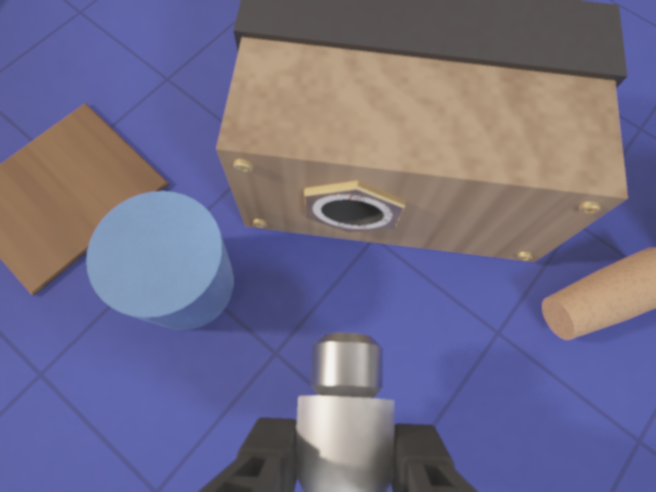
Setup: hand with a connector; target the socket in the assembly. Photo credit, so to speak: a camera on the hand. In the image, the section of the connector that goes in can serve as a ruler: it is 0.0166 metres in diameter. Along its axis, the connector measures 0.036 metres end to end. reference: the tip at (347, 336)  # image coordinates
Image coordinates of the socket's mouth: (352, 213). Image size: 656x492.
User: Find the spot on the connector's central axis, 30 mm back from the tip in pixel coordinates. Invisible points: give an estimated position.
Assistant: (344, 476)

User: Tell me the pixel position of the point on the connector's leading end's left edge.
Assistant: (323, 335)

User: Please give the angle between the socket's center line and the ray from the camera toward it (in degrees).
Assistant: 66°

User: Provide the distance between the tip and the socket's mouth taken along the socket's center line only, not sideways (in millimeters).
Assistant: 33.1 mm

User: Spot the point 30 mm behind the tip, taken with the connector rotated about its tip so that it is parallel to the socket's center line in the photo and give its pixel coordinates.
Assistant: (332, 475)

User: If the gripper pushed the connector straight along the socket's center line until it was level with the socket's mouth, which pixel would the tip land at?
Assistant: (361, 209)

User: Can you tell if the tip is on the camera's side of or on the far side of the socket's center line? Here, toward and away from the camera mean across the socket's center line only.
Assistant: camera's side

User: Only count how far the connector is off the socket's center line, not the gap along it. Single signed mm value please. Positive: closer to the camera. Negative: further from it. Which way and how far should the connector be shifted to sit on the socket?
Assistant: -2.6

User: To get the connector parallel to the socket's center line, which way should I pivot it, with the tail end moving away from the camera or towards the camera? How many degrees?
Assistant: 0°

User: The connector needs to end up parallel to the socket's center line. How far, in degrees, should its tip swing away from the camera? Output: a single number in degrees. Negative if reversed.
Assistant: 0

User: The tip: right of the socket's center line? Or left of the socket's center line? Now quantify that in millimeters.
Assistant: right, 2.2 mm

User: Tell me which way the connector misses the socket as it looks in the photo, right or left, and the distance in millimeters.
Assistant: Right, 2.2 millimeters
